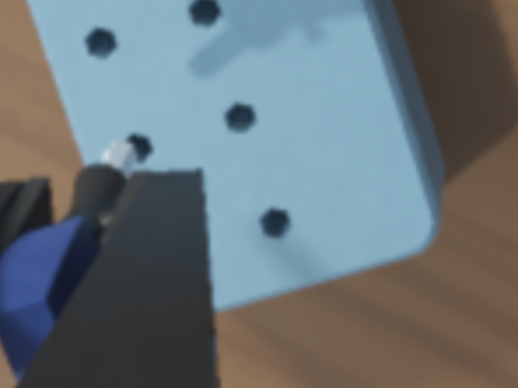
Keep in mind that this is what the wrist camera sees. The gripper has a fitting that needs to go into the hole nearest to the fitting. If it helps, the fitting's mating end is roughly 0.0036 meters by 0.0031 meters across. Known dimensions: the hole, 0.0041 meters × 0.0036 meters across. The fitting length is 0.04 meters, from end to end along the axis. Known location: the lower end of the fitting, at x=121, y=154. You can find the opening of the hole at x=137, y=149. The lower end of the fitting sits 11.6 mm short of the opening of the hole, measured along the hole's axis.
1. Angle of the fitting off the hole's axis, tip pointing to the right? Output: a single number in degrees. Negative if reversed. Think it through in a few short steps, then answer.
Tip at x=121, y=154
30 mm back along its center line: x=59, y=284
If it were straight, that would be at x=45, y=269
The difference has a component of 12.9 px to the right
At about 10.78 px/mm, that's 12.9 / 10.78 = 1.2 mm
Its tail end leans asin(1.2 / 30) = 2° that way, so its tip points to the left
Final answer: -2
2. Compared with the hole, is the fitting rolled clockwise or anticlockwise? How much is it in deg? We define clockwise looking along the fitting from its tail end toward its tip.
Hard to tell from this view: somewhere between 14° clockwise and 15° anticlockwise. I'd look again from closer, or from another side.
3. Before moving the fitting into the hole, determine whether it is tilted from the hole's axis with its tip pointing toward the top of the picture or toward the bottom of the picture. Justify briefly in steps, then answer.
Tip at x=121, y=154
30 mm back along its center line: x=59, y=284
If it were straight, that would be at x=45, y=269
The difference has a component of 15.1 px toward the bottom of the picture
At about 10.34 px/mm, that's 15.1 / 10.34 = 1.5 mm
Its tail end leans asin(1.5 / 30) = 3° that way, so its tip points toward the top of the picture
Final answer: up
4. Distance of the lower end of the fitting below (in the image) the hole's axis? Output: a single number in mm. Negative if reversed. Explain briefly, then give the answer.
Tip at x=121, y=154, hole at x=137, y=149
Gap along the axis ≈ 11.6 mm
Pushed straight in, it lands at x=144, y=119
Its miss has a component of 29.4 px toward the top of the picture
Scale that way ≈ 8.15 px/mm
Offset = 29.4 / 8.15 = 3.6 mm
Final answer: -3.6
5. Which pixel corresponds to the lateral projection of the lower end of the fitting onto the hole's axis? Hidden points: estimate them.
x=114, y=185
